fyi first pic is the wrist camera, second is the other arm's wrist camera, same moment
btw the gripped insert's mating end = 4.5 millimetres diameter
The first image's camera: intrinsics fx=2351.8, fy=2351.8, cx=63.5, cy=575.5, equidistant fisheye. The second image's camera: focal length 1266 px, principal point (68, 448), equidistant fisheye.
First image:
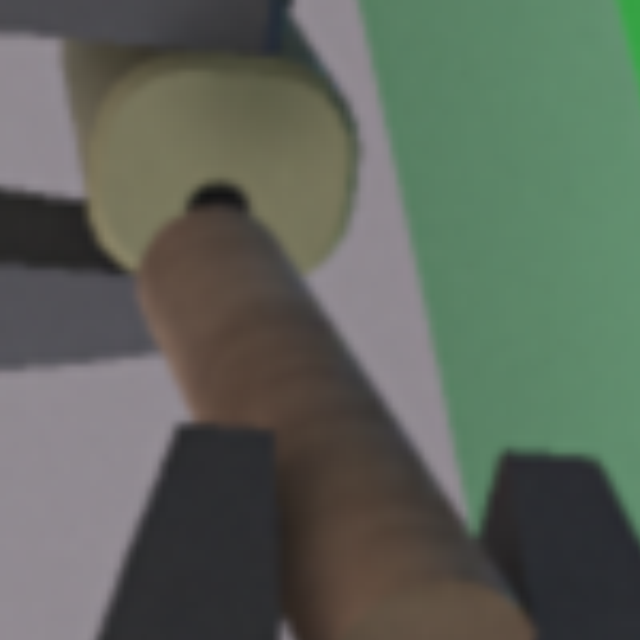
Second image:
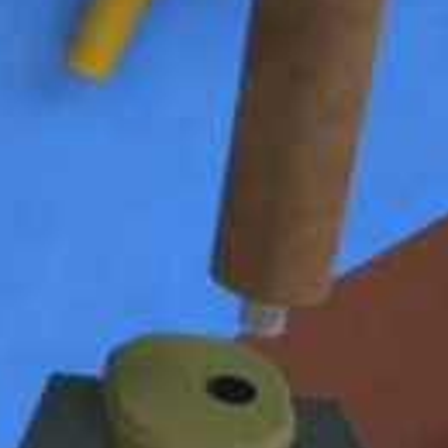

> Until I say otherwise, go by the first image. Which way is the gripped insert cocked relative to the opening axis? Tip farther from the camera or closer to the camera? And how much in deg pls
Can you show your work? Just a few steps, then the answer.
Tip at (201, 259)
50 mm back along its center line: (355, 537)
If it were straight, that would be at (287, 535)
The difference has a component of 24.0 px farther from the camera
At about 15.88 px/mm, that's 24.0 / 15.88 = 1.5 mm
Its rear end leans asin(1.5 / 50) = 2° that way, so its tip points closer to the camera
So: 2° closer

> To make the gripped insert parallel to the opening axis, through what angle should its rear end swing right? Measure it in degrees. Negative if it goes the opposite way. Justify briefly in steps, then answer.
Tip at (201, 259)
50 mm back along its center line: (355, 537)
If it were straight, that would be at (287, 535)
The difference has a component of 63.5 px right
At about 17.68 px/mm, that's 63.5 / 17.68 = 3.6 mm
Its rear end leans asin(3.6 / 50) = 4° that way, so its tip points left
So: -4

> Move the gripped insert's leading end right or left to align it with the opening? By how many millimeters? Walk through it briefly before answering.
Tip at (201, 259), opening at (218, 212)
Gap along the axis ≈ 8.9 mm
Pushed straight in, it lands at (190, 224)
Its miss has a component of 30.1 px left
Scale that way ≈ 12.59 px/mm
Offset = 30.1 / 12.59 = 2.4 mm
So: 2.4 mm right

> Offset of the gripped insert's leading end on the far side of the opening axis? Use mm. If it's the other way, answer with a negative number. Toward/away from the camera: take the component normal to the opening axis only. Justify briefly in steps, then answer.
The first image: tip at (201, 259), opening at (218, 212)
The second image: tip at (260, 325), opening at (230, 389)
Let g be the gap along the axis, d the offset away from the first image's camera, and s the offset to the right in the first image
s ≈ -2.4 mm
In the first image it looks 2.9 mm out along the axis: 0.31 g + 0.95 d + 0.02 s = 2.9
In the second image it looks 6.5 mm out along the axis: 0.85 g + 0.3 d + 0.44 s = 6.5
Solving: g = 8.8 mm, d = 0.2 mm
So: +0.2
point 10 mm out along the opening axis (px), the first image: (231, 251)
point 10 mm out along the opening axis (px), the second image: (248, 302)
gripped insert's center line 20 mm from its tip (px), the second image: (297, 125)
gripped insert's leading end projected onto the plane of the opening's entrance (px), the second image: (244, 402)
